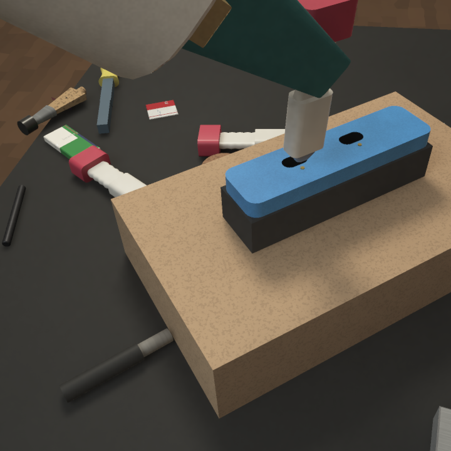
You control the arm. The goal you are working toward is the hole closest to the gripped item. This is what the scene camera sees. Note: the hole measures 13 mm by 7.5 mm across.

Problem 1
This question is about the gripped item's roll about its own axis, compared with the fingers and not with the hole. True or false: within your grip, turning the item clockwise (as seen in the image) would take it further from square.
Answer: False
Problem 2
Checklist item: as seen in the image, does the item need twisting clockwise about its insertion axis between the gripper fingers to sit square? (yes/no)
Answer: Yes
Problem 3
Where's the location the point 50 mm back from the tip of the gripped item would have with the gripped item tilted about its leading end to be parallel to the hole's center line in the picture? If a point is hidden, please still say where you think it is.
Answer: (308, 53)
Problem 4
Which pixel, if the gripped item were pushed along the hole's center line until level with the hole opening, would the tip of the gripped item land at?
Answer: (300, 176)
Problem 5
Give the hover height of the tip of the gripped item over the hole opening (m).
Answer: 0.0101 m
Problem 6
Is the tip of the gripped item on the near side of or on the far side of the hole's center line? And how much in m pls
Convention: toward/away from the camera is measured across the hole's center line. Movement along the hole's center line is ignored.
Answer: near side, 0.0110 m
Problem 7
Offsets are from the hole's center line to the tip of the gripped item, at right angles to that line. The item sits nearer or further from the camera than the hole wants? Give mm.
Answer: Nearer, 11.0 mm.
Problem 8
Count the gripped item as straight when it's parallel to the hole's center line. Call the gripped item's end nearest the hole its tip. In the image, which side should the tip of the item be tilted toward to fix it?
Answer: Right
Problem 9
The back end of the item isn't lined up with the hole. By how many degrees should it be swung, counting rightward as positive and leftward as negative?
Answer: -3°
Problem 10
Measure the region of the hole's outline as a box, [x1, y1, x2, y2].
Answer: [281, 153, 307, 167]
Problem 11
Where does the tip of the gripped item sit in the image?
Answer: (301, 158)
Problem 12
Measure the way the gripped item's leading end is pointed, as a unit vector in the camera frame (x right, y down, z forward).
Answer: [0.00, 0.68, 0.73]
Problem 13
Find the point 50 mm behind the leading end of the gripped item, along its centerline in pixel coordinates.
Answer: (316, 56)
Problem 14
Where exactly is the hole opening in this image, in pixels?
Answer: (294, 160)
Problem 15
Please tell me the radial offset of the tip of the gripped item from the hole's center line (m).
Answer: 0.0115 m
